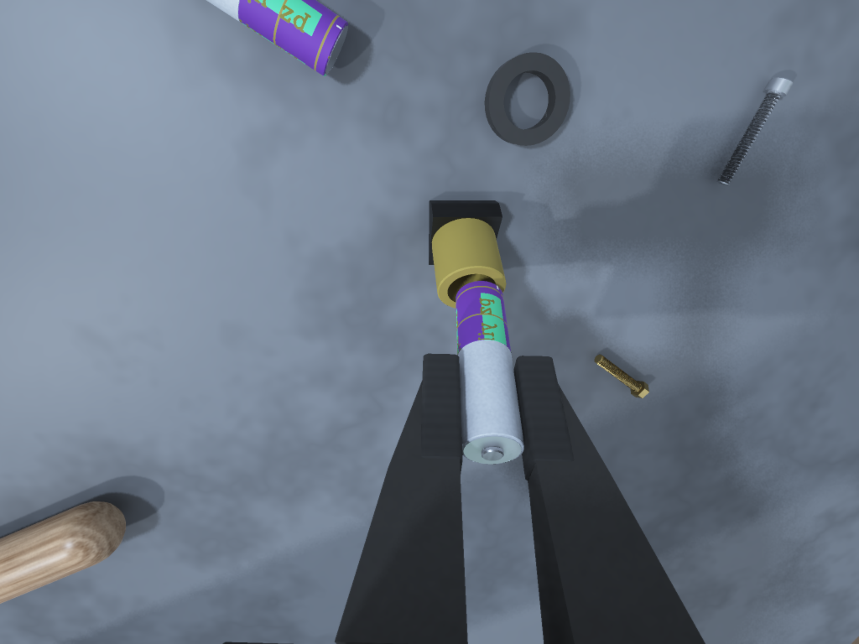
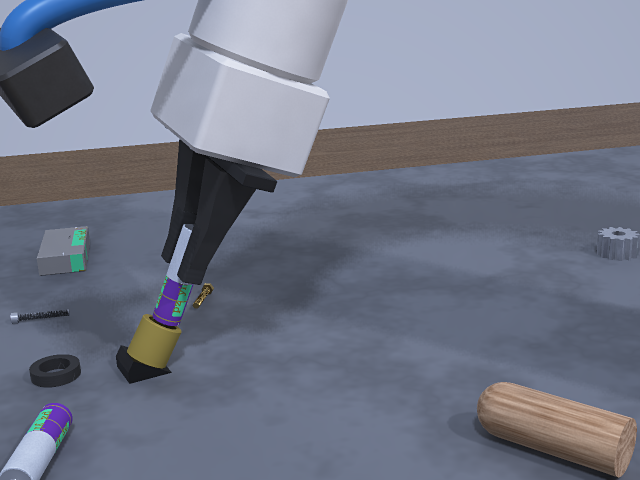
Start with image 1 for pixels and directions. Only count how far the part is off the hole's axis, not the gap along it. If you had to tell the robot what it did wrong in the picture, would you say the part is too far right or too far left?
I'd say it's too far right.
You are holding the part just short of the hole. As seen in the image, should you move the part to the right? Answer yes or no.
No
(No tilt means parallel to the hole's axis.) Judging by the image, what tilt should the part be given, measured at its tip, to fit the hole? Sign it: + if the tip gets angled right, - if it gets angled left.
-4°
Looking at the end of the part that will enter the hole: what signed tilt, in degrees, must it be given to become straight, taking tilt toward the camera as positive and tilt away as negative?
11°
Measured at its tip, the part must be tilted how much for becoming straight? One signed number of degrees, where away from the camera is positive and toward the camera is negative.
-11°
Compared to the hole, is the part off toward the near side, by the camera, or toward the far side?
Toward the far side, 2.7 mm.
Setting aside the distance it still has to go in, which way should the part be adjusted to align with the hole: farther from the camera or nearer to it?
Nearer
